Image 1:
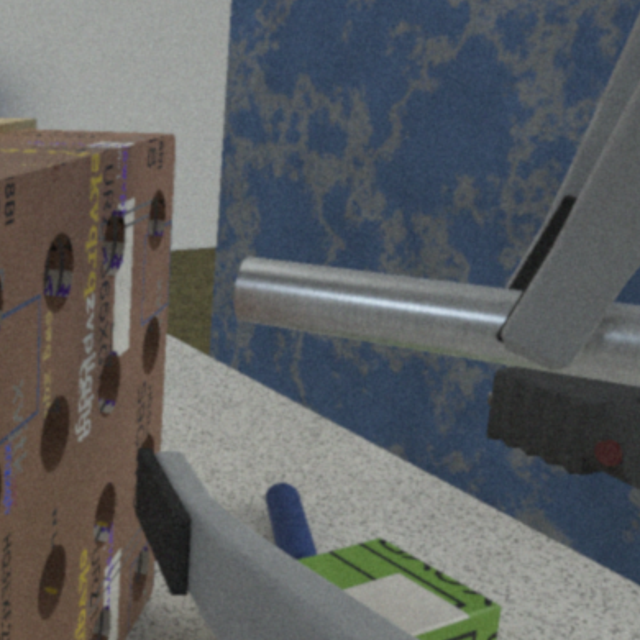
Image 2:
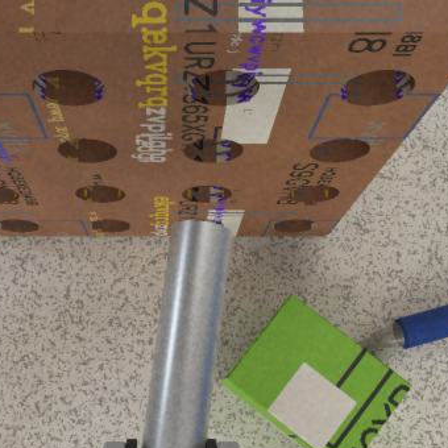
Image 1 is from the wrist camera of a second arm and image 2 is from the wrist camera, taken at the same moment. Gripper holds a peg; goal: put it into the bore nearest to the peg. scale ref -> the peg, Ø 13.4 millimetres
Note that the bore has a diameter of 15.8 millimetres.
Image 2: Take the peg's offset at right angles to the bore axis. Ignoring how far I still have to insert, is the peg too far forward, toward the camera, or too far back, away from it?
It's too far back.
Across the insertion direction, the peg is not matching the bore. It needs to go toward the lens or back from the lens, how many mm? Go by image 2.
Toward the lens, 6.0 mm.
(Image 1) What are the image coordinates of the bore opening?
(114, 243)
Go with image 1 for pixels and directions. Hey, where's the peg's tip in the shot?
(245, 288)
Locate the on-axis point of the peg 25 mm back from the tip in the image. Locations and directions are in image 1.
(373, 307)
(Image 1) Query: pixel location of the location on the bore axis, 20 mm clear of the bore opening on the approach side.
(203, 251)
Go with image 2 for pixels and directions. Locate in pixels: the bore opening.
(222, 88)
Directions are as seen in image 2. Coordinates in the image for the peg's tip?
(201, 230)
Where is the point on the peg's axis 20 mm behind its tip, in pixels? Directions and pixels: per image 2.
(190, 319)
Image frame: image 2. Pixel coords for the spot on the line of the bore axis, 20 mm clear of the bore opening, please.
(224, 176)
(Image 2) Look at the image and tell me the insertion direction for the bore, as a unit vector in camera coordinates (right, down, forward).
[0.00, -0.99, 0.17]
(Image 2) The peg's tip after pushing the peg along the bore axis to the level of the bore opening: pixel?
(200, 102)
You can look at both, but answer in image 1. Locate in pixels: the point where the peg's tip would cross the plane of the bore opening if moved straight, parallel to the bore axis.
(107, 274)
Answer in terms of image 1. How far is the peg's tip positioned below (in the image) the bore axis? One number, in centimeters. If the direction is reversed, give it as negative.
+0.71
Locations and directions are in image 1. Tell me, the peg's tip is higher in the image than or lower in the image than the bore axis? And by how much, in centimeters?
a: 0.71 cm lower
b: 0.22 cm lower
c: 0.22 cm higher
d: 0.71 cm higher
a
